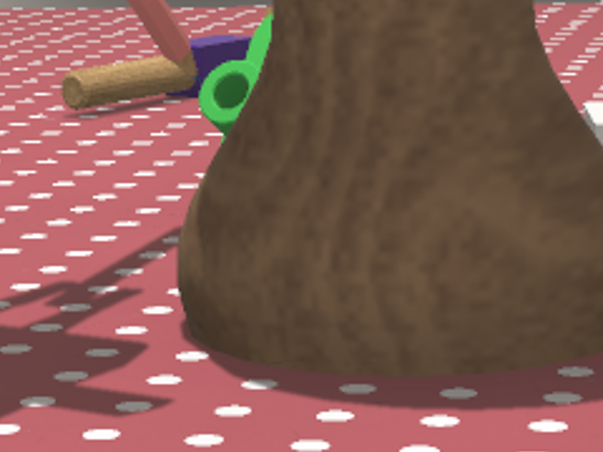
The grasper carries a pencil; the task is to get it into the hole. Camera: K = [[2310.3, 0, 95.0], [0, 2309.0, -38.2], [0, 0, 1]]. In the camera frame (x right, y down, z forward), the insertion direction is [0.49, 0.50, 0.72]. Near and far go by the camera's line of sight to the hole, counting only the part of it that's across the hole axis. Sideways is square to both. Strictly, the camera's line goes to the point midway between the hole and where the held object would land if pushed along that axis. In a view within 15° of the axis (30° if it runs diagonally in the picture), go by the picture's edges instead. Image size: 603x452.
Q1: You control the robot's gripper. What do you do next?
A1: Tilt the pencil's back end 7° left and 6° farther from the camera, pivoting on its leading end. Move the pencil 3.8 mm right and 4.9 mm closer to the camera. Then slide it straight in.
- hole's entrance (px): (229, 91)
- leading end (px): (198, 81)
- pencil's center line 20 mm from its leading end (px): (172, 40)
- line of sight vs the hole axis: 40°
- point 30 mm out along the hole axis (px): (172, 32)
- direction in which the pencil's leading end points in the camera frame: [0.34, 0.52, 0.78]
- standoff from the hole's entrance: 5.2 mm
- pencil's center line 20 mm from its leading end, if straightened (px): (159, 42)
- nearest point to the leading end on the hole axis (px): (220, 81)
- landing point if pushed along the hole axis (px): (207, 90)
